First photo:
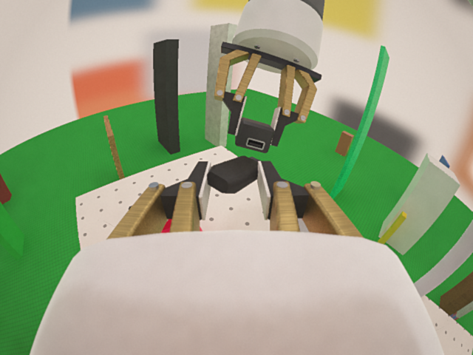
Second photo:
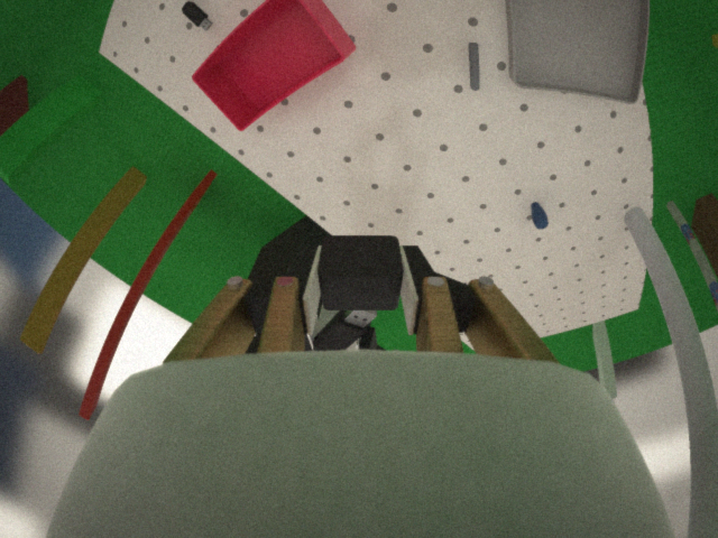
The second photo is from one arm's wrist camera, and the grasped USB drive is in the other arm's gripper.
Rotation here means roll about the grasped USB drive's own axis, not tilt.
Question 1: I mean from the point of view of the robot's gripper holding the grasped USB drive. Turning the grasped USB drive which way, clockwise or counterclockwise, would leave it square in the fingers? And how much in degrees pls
19° counterclockwise
